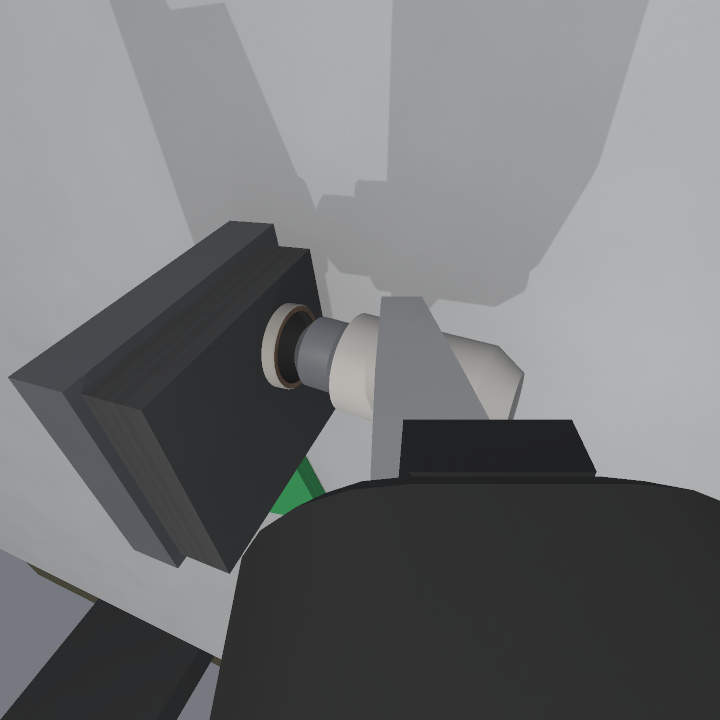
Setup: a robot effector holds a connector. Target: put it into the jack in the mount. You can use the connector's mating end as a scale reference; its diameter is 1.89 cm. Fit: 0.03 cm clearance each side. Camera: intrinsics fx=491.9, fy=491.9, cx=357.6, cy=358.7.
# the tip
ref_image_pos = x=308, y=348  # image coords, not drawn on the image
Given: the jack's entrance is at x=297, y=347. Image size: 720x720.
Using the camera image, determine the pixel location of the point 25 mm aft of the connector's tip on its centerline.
x=393, y=373
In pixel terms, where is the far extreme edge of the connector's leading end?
x=319, y=350
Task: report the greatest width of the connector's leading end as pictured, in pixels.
49
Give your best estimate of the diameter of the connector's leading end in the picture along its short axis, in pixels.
23
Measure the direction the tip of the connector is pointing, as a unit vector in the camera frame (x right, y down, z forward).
[-0.89, -0.25, 0.38]
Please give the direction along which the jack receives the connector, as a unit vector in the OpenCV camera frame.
[-0.91, -0.16, 0.38]
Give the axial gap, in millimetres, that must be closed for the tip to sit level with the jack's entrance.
2.4 mm
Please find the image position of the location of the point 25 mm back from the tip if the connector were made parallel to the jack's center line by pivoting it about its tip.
x=395, y=364
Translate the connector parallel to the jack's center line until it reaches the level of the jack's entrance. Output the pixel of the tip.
x=300, y=347
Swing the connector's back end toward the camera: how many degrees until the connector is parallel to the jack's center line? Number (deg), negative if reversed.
-0.1
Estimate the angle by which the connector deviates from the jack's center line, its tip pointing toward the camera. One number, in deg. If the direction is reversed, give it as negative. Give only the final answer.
-0.1
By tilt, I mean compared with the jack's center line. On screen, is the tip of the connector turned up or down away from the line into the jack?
up
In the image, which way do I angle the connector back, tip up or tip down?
Tip down
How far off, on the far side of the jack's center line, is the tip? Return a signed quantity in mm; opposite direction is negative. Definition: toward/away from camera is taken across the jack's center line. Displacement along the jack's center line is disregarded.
1.5
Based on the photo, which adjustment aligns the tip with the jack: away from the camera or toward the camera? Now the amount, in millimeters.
1.5 mm toward
